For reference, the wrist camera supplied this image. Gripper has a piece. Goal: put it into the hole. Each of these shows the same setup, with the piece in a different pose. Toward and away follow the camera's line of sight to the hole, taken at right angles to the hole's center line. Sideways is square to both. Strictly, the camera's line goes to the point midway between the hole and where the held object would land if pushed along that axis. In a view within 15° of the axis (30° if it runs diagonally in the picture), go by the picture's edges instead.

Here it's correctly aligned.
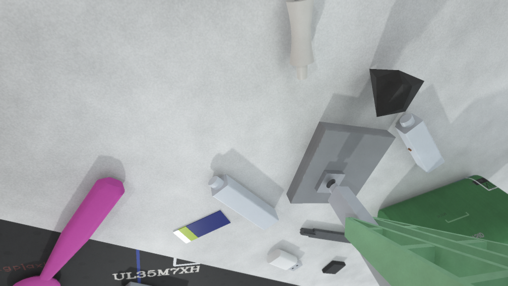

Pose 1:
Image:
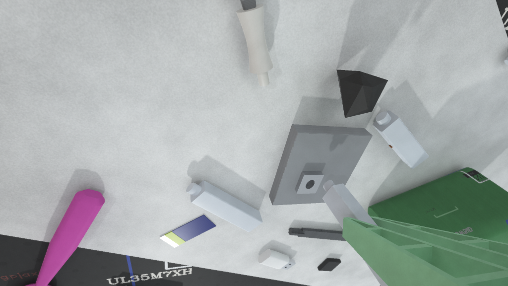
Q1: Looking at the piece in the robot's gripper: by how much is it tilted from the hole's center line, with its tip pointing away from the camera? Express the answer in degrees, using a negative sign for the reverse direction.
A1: -14

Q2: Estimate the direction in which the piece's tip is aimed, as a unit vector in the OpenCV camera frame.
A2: [-0.38, -0.68, 0.62]

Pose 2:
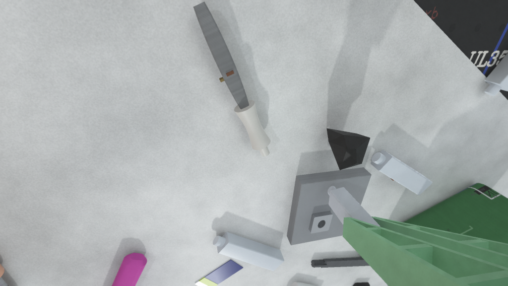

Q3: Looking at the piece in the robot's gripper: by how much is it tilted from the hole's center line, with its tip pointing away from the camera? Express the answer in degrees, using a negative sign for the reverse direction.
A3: -2

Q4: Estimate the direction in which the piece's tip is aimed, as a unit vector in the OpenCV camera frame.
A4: [-0.26, -0.50, 0.82]

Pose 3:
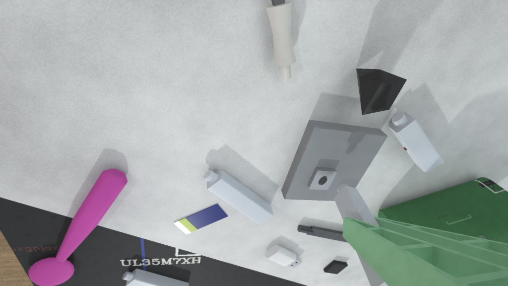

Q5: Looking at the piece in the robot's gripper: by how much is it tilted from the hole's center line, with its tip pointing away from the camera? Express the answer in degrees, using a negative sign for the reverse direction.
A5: +4

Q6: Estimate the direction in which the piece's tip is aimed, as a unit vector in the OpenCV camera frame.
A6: [-0.05, -0.56, 0.83]
